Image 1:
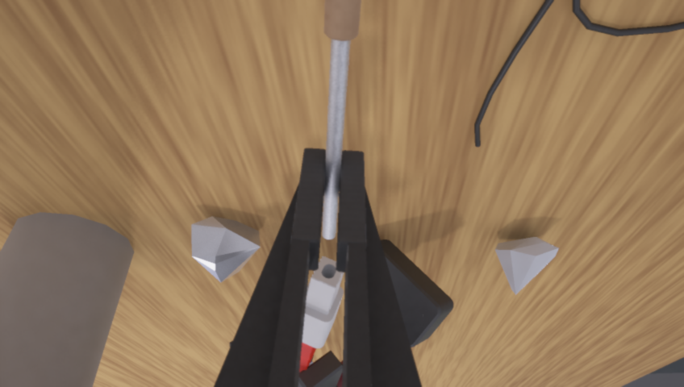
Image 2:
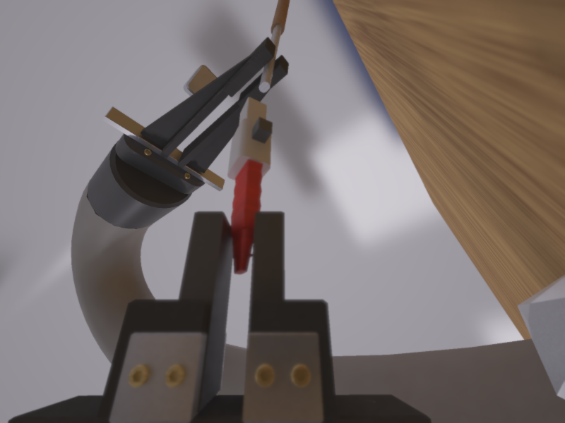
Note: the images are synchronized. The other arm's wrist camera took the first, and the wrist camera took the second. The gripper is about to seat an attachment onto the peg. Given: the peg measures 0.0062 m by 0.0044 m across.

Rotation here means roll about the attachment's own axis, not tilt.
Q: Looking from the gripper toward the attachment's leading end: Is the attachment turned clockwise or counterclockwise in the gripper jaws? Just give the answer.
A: clockwise
